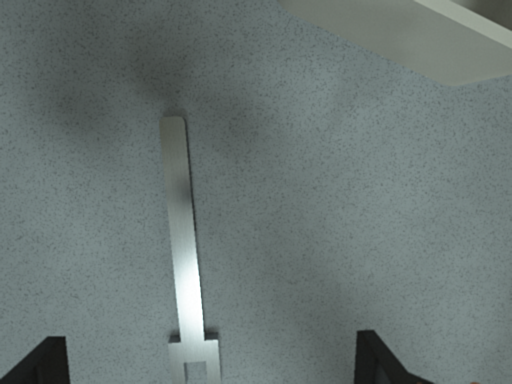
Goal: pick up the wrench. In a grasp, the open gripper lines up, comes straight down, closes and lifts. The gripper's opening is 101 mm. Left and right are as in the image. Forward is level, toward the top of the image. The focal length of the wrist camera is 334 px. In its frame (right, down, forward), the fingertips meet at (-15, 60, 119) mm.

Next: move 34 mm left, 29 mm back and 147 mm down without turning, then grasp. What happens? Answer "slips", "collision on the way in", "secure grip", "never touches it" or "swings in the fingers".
secure grip
